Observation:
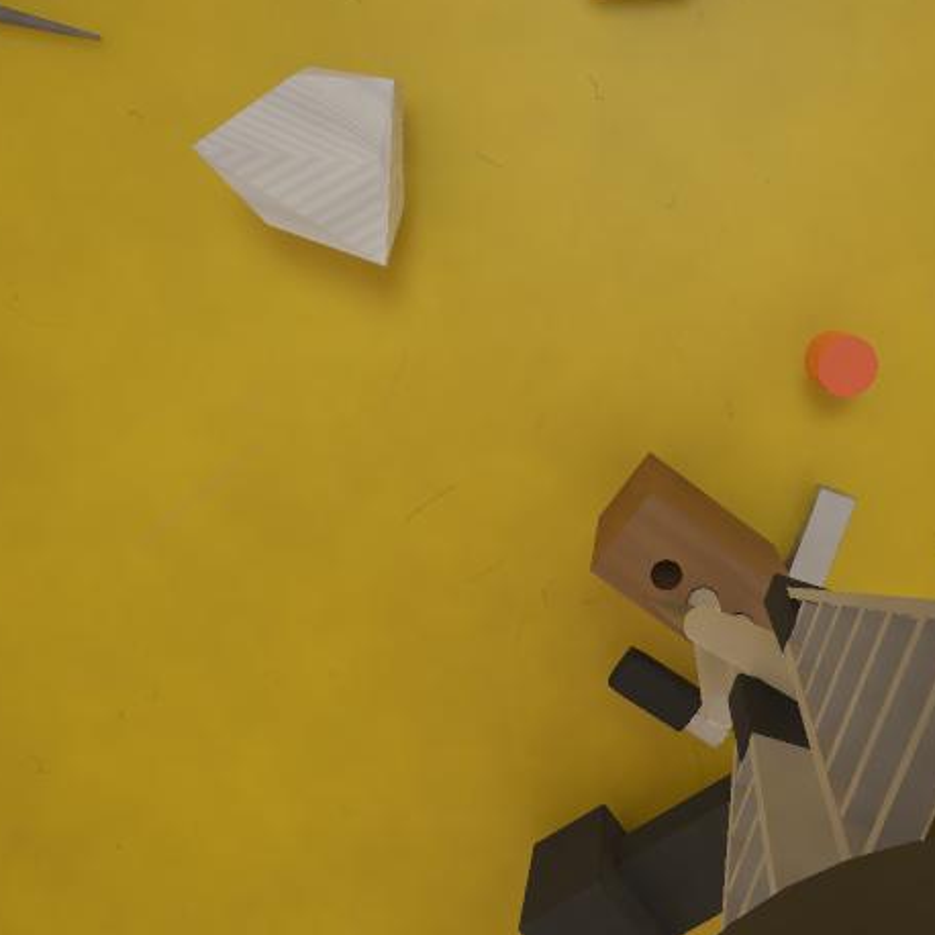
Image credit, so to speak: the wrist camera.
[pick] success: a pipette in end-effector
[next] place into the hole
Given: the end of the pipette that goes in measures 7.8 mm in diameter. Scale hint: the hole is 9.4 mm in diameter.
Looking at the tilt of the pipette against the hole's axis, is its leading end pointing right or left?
left
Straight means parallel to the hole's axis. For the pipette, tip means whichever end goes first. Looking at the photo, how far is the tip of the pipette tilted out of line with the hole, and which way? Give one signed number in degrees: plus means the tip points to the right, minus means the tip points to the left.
-12.3°
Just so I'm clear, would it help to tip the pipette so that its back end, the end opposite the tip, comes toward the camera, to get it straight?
No
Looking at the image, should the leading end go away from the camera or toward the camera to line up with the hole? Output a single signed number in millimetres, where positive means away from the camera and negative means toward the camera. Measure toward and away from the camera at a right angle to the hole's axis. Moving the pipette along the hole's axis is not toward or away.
-3
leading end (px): [651, 600]
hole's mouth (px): [666, 575]
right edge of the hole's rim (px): [682, 574]
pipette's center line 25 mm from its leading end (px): [671, 610]
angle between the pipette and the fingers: 17.0 deg
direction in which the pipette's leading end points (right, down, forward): [-0.22, -0.05, 0.97]
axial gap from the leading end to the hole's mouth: 12 mm
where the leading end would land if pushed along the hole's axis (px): [650, 587]
